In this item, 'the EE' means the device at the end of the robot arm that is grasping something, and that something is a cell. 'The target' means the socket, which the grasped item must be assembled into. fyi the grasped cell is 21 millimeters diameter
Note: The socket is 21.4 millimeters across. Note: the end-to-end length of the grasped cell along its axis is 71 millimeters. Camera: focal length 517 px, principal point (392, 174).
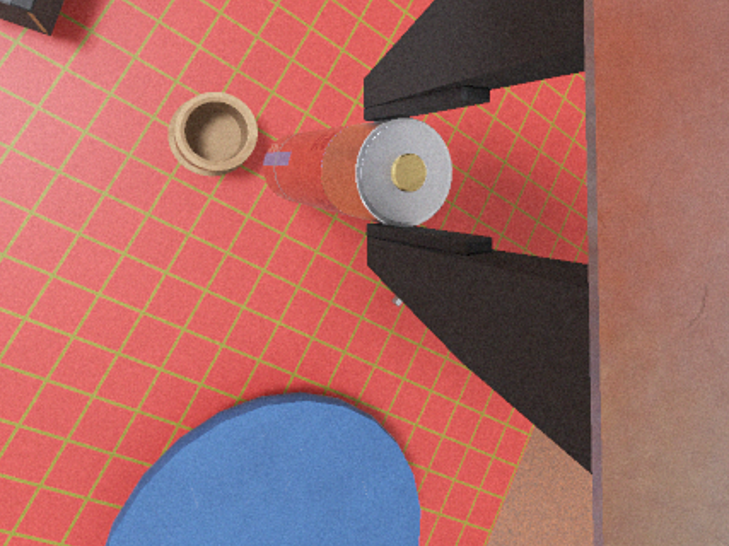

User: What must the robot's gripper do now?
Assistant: Swing the cell's tail end 3.7° left, pivoting on its tip. Move the cell 20.4 mm left and 13.2 mm up in the image. Then push it straight in.
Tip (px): (296, 167)
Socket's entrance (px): (217, 131)
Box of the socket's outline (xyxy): [184, 100, 248, 161]
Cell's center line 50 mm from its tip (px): (363, 170)
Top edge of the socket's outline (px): (217, 100)
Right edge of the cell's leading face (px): (328, 167)
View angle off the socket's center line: 7.0°
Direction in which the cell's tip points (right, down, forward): [-0.46, -0.03, 0.89]
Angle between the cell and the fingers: 4.3°

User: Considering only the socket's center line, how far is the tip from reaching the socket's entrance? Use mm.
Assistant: Hard to tell from nearly end-on: about 30 to 50 mm. A look from the side would settle it.
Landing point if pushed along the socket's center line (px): (275, 169)
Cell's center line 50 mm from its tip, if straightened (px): (350, 164)
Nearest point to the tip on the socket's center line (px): (228, 122)
